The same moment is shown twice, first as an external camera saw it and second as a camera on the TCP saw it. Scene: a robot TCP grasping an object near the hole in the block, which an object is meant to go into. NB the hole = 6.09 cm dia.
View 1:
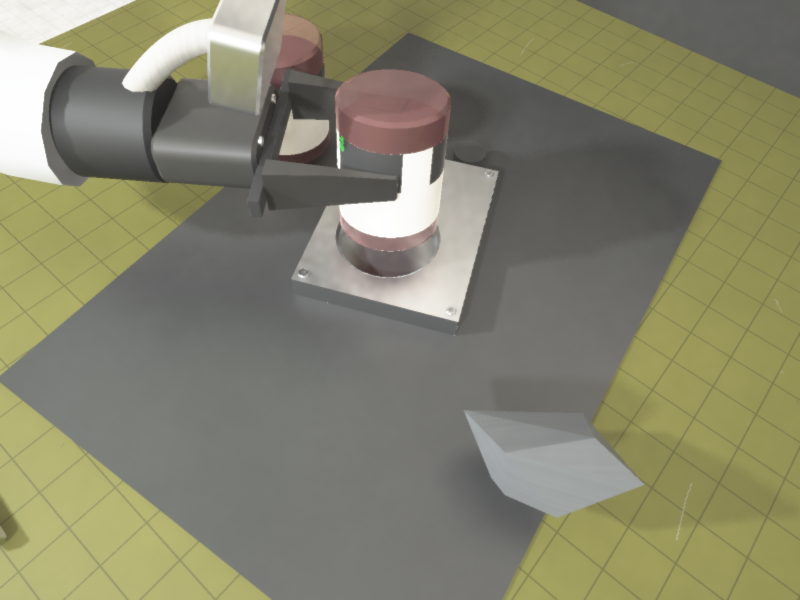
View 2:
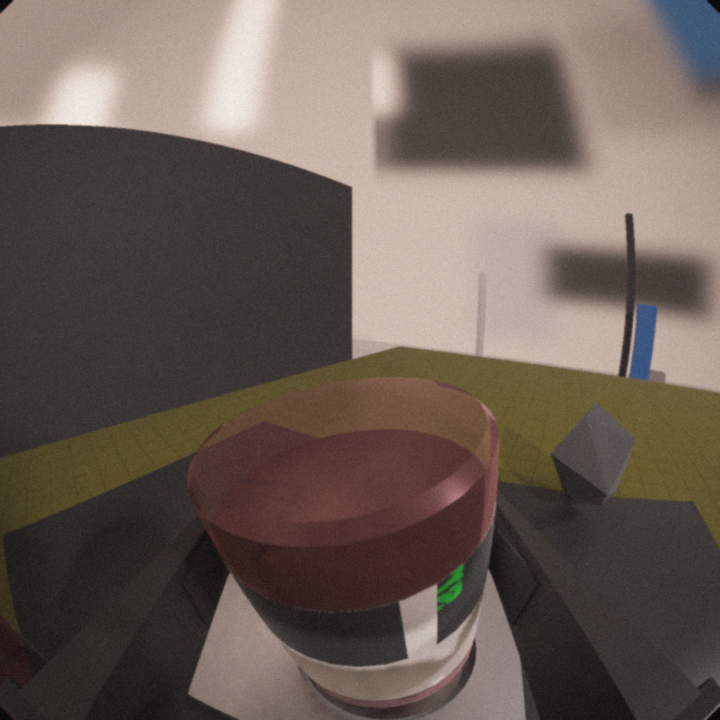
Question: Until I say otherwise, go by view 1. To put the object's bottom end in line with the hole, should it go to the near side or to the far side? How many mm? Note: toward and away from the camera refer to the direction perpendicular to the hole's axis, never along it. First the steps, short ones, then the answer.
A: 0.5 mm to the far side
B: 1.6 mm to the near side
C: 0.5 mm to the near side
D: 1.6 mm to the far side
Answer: View 1: lower end at (388, 221), hole at (388, 235)
View 2: lower end at (384, 632), hole at (387, 645)
Let g be the gap along the axis, d the offset away from view 1's camera, and s the offset to the right in view 1
s ≈ 0.1 mm
In view 1 it looks 8.9 mm out along the axis: 0.65 g + 0.76 d = 8.9
In view 2 it looks -1.6 mm across the axis (right is positive): -0.97 d - 0.23 s = -1.6
Solving: g = 11.8 mm, d = 1.6 mm
So: B
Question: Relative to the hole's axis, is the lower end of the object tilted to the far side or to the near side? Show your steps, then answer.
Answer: Lower end at (388, 221)
50 mm back along its center line: (391, 148)
If it were straight, that would be at (390, 157)
The difference has a component of 10.0 px to the far side
At about 1.28 px/mm, that's 10.0 / 1.28 = 7.8 mm
Its tail end leans asin(7.8 / 50) = 9° that way, so its lower end points to the near side
So: Near side
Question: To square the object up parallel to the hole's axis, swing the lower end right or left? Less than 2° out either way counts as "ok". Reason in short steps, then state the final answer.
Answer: Lower end at (388, 221)
50 mm back along its center line: (391, 148)
If it were straight, that would be at (390, 157)
The difference has a component of 0.4 px right
At about 1.86 px/mm, that's 0.4 / 1.86 = 0.2 mm
Its tail end leans asin(0.2 / 50) = 0° that way
So: ok
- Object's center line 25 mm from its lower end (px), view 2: (375, 596)
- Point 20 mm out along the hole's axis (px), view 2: (391, 621)
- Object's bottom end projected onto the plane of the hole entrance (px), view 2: (382, 645)
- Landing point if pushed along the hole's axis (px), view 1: (388, 233)
